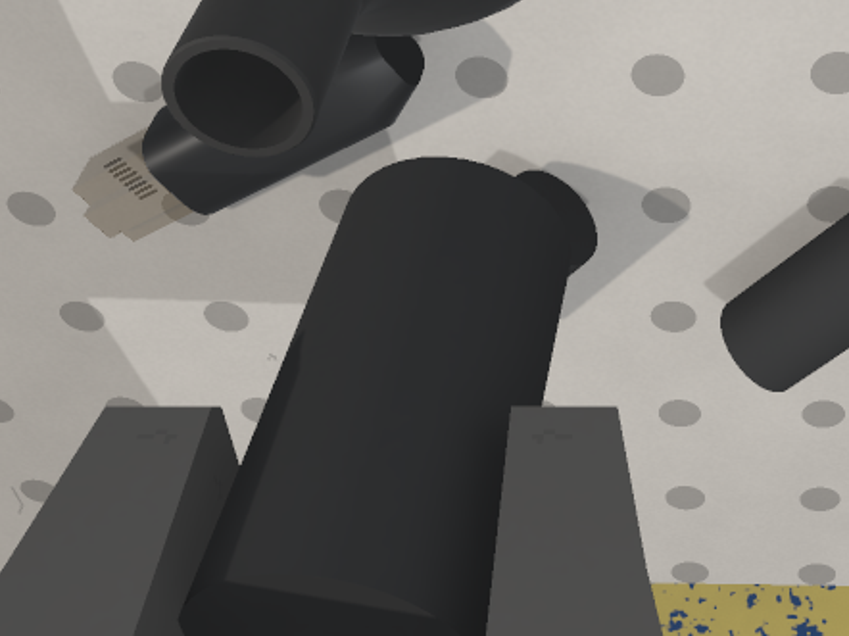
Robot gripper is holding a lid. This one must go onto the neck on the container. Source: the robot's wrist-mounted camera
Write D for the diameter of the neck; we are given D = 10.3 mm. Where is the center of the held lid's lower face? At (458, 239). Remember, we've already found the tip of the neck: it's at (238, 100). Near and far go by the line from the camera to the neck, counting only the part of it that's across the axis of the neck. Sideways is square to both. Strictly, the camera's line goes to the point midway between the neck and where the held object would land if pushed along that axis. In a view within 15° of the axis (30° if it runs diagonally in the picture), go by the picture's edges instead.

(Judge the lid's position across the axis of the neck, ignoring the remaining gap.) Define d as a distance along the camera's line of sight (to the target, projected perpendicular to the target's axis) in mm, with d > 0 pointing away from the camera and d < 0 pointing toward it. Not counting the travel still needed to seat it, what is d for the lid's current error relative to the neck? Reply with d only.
3

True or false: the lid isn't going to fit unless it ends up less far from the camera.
True

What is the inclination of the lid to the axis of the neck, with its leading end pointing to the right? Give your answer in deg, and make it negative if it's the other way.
3

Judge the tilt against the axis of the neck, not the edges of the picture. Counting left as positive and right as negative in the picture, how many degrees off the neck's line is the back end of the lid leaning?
3°
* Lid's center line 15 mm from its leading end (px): (402, 424)
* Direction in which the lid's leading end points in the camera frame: [0.10, -0.60, 0.79]
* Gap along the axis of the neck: 3 mm
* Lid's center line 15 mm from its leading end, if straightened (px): (414, 425)
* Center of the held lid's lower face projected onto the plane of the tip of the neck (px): (466, 205)
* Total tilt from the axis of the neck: 3 deg
